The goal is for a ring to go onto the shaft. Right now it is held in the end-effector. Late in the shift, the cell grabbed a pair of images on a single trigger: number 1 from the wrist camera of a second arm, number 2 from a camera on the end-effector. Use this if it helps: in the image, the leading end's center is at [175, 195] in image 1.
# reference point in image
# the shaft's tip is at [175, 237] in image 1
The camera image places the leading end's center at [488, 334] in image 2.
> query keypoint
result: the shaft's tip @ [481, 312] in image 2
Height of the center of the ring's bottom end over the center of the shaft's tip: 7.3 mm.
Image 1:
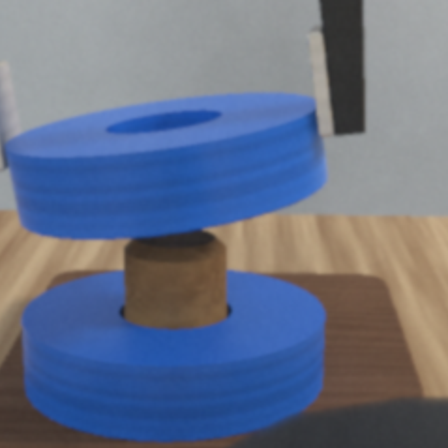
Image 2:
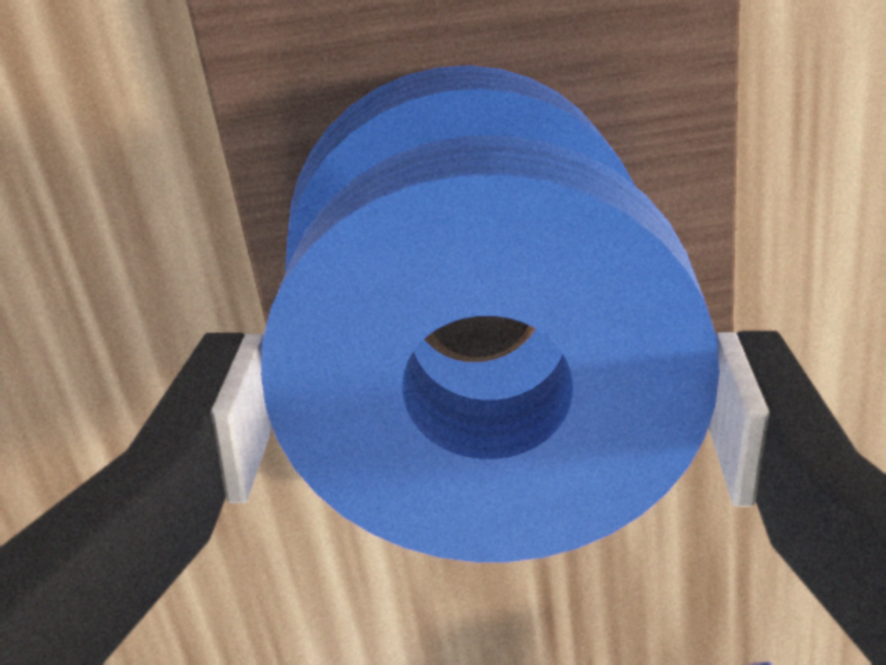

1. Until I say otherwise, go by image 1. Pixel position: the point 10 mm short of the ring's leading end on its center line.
[166, 139]

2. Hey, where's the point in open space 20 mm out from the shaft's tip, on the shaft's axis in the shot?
[174, 123]

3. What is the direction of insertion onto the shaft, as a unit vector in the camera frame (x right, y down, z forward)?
[-0.03, 0.96, 0.28]

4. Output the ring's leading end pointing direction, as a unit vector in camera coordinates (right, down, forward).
[0.11, 0.95, 0.29]

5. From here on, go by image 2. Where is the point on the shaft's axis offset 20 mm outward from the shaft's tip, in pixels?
[503, 391]

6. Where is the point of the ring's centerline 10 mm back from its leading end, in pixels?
[487, 376]

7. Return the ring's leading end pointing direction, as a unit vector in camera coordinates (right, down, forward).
[0.05, -0.49, 0.87]

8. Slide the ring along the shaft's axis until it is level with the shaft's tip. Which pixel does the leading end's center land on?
[480, 308]

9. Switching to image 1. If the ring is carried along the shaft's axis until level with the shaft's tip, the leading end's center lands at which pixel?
[176, 236]

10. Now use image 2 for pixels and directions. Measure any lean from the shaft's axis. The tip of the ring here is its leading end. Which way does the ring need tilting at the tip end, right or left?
Left

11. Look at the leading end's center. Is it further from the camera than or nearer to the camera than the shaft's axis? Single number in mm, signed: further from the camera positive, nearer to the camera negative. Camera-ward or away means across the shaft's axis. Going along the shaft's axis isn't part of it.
-0.5

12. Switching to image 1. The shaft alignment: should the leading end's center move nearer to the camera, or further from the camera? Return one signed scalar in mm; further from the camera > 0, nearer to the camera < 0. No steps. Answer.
-0.6

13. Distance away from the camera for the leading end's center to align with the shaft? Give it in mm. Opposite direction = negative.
-0.6
